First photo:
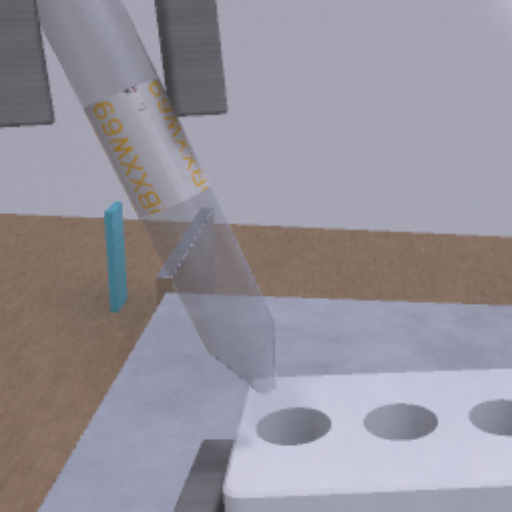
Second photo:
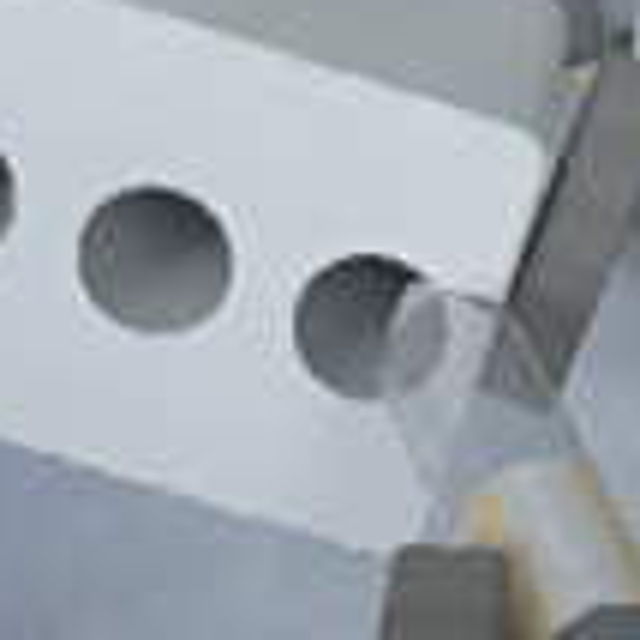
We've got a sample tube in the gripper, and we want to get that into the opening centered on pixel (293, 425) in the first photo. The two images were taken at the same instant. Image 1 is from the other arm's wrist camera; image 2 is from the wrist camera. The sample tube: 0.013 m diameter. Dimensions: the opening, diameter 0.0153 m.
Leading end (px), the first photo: [267, 389]
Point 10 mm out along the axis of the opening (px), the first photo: [291, 381]
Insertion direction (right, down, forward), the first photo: [0.00, 0.93, 0.36]
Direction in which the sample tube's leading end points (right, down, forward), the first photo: [0.36, 0.88, 0.31]
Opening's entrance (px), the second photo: [370, 328]
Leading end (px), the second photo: [420, 298]
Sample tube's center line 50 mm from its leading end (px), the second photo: [581, 622]
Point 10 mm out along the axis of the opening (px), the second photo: [357, 367]
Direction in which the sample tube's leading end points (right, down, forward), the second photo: [-0.30, -0.42, 0.86]
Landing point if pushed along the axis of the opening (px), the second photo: [433, 251]
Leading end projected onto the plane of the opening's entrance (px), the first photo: [272, 451]
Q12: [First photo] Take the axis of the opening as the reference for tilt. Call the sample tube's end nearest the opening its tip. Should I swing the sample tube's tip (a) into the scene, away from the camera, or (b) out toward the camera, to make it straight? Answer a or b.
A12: a
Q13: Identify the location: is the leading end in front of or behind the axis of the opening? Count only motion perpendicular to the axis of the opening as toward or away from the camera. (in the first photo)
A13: In front
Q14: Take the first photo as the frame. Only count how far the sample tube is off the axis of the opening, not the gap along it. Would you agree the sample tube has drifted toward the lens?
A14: Yes
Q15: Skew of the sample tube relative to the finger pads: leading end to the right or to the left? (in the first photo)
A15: Right
